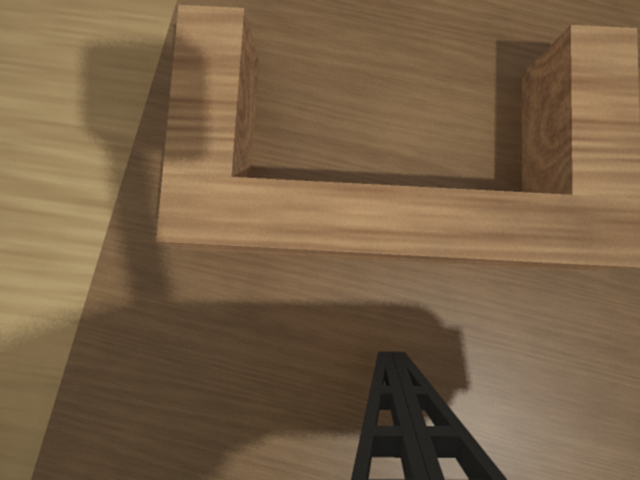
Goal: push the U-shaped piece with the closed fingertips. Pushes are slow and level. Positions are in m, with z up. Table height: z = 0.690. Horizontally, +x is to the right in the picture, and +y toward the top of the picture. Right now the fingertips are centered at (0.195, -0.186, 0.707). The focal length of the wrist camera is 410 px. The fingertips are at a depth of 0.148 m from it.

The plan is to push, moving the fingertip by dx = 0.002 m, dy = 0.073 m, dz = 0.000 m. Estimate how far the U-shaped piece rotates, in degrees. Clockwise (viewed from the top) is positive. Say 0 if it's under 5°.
0
